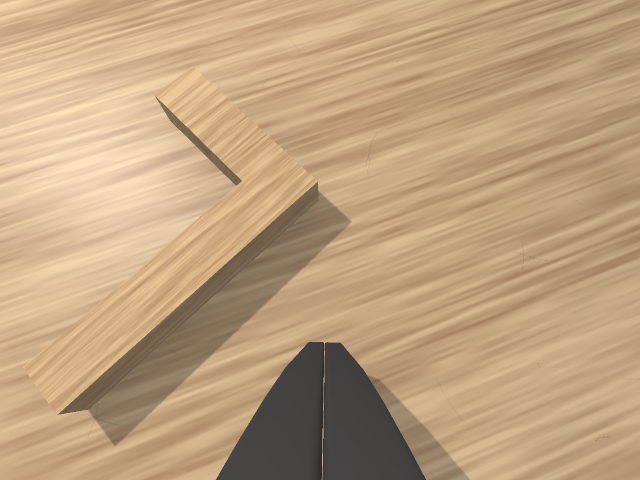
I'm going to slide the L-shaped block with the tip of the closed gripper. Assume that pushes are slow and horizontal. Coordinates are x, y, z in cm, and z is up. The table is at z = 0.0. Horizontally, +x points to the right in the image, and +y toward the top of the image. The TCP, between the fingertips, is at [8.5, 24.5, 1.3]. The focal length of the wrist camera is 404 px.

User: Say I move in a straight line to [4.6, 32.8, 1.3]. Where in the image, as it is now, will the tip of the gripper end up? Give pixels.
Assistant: [225, 142]

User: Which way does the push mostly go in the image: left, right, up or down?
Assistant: up

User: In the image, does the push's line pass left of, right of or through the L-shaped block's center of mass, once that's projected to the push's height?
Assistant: Right of it

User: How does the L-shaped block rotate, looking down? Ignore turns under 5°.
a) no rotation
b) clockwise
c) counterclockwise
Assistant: c
